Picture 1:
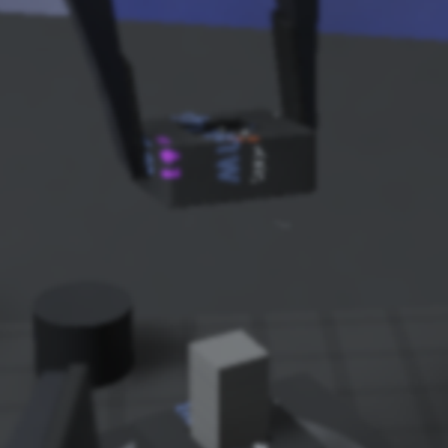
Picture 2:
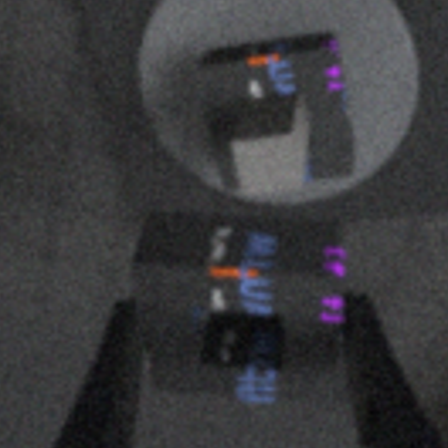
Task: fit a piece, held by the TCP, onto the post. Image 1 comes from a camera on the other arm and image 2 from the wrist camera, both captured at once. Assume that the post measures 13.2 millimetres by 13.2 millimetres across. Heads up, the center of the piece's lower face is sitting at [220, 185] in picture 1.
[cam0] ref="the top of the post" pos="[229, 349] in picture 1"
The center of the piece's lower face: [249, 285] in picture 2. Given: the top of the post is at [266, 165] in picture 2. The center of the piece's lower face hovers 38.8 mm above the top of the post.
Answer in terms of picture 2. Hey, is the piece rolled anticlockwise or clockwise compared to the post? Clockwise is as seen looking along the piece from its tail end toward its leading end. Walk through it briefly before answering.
Across its leading end, its midline runs from [158, 278] to [344, 291]
Matched to the post, that would run from [161, 289] to [343, 280]
So it's rolled about 10° clockwise
Answer: clockwise

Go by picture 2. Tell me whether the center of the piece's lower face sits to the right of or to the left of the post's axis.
right

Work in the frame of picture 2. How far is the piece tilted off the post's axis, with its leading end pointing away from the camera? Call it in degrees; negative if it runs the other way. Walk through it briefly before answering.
If it were straight, the piece would be seen about 36° from end-on
It's seen about 47° from end-on
Its tail end leans 47 - 36 = 11° further from the camera, so its leading end points nearer to the camera
Answer: -11

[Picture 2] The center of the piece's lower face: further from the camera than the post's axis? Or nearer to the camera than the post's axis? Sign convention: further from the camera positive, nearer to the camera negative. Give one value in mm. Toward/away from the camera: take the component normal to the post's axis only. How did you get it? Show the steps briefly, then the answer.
Picture 2: leading end at [249, 285], post at [266, 165]
Picture 1: leading end at [220, 185], post at [229, 349]
Let g be the gap along the axis, d the offset away from picture 2's camera, and s the offset to the right in picture 2
s ≈ 1.6 mm
In picture 2 it looks 21.7 mm out along the axis: 0.47 g + 0.88 d - 0.01 s = 21.7
In picture 1 it looks 35.7 mm out along the axis: 0.88 g + 0.48 d - 0.06 s = 35.7
Solving: g = 38.4 mm, d = 4.2 mm
Answer: 4.2
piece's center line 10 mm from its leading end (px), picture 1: [218, 140]
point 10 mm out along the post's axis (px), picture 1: [229, 309]
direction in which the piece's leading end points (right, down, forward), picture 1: [0.01, 0.98, 0.18]
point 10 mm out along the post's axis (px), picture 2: [262, 188]
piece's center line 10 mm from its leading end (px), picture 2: [241, 326]
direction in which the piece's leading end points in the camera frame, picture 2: [0.16, -0.60, 0.78]
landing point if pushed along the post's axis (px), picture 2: [271, 182]
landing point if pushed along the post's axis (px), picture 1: [220, 341]

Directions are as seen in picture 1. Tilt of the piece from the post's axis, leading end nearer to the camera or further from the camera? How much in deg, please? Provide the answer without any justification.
10° nearer

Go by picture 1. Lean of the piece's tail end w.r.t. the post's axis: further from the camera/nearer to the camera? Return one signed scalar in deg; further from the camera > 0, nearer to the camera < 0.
10
